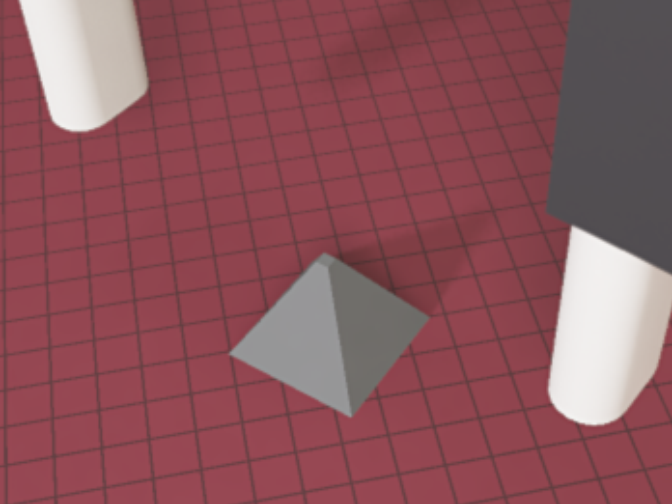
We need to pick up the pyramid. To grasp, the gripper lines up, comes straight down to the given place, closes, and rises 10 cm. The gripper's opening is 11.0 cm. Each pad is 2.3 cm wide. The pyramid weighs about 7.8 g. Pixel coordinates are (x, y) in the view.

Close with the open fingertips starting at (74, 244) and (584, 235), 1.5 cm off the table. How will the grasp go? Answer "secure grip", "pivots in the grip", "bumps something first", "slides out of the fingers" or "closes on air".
slides out of the fingers
